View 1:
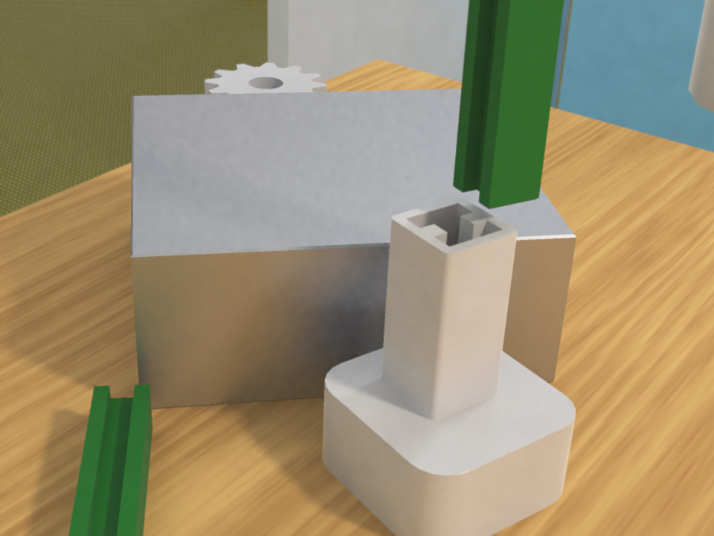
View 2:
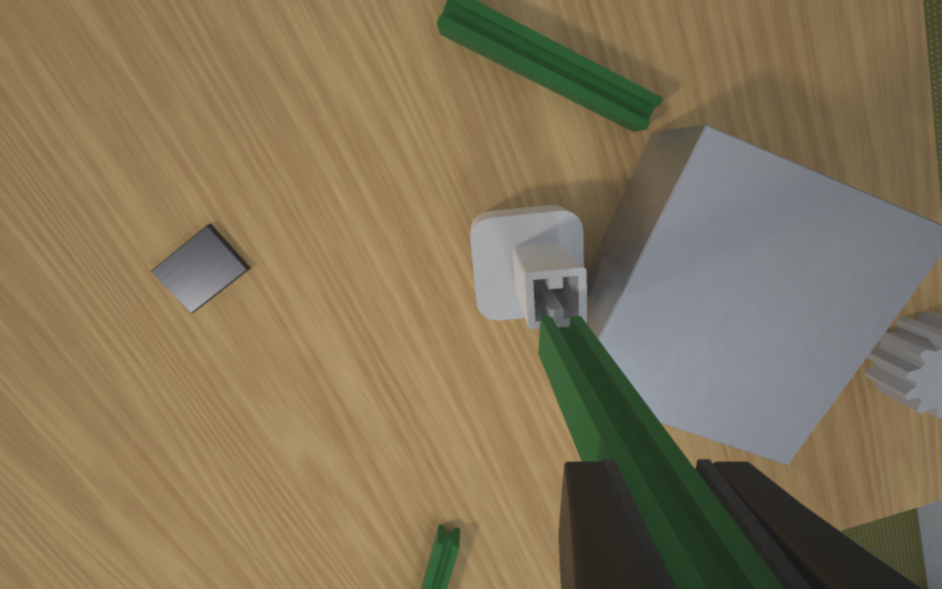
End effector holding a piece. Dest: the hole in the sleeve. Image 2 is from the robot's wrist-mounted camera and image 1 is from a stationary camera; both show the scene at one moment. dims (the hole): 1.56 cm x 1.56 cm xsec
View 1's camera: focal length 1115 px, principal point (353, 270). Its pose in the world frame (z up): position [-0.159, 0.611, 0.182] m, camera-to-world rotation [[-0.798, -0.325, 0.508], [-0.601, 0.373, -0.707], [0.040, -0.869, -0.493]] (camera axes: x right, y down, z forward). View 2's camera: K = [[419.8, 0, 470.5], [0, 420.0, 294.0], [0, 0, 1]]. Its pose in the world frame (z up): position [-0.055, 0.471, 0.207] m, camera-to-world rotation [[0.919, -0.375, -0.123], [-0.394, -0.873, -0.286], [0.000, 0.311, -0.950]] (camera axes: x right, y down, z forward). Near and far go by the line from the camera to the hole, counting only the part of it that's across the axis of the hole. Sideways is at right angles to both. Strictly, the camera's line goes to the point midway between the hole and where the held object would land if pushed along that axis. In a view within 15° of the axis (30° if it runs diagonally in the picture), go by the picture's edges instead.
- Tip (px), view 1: (495, 193)
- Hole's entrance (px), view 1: (454, 224)
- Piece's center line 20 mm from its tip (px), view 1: (504, 109)
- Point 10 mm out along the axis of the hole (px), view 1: (457, 183)
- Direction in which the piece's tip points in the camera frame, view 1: [-0.04, 0.89, 0.46]
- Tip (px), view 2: (559, 334)
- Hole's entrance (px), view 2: (556, 299)
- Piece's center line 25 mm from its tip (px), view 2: (579, 371)
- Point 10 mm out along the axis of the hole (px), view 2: (562, 308)
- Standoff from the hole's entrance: 4.9 mm
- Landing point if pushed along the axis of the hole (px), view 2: (556, 329)
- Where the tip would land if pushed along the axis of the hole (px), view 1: (493, 213)
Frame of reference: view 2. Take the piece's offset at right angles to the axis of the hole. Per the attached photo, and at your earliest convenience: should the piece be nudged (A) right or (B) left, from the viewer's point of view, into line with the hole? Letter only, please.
A
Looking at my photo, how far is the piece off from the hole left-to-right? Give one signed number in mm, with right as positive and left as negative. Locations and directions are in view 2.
-5.0 mm
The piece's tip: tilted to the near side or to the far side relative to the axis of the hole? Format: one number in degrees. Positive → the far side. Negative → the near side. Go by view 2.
-2.1
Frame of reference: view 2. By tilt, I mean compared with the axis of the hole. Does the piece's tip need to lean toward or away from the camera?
It needs to lean away from the camera.
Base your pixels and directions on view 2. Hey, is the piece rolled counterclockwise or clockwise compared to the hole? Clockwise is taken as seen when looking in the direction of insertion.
Clockwise
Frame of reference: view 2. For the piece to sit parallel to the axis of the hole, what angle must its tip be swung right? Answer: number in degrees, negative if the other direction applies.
+1.2
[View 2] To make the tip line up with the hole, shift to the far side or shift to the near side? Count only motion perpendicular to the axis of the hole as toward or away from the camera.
Near side
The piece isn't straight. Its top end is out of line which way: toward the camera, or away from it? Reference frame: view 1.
away
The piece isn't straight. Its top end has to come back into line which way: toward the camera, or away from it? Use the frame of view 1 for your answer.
toward
